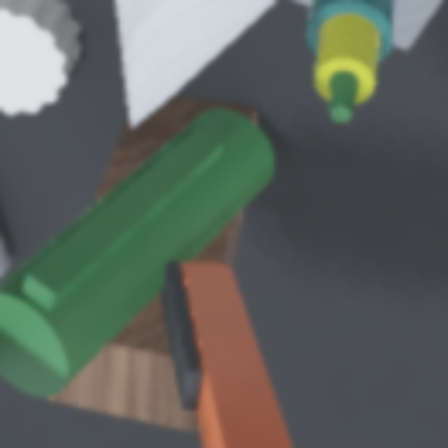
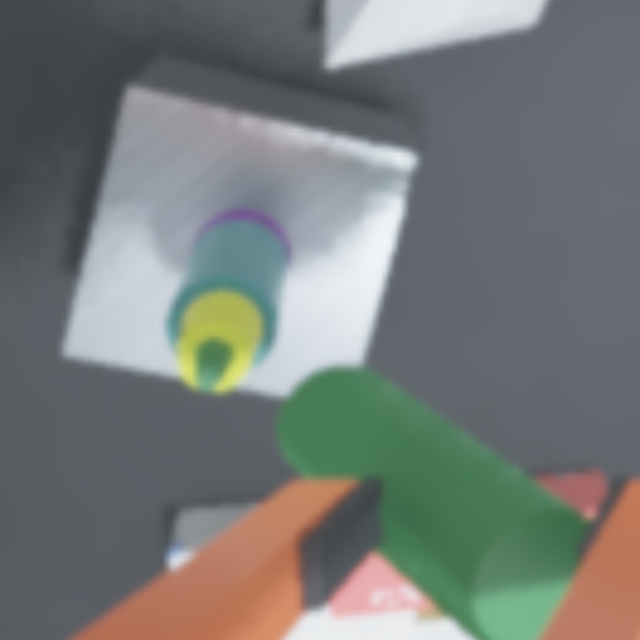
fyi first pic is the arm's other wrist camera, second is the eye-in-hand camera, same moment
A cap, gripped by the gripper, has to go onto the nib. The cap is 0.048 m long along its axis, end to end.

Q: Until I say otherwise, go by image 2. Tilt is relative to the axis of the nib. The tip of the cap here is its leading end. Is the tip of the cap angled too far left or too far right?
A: Too far left
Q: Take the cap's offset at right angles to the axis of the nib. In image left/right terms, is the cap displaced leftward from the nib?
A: No
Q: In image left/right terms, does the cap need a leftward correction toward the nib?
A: Yes
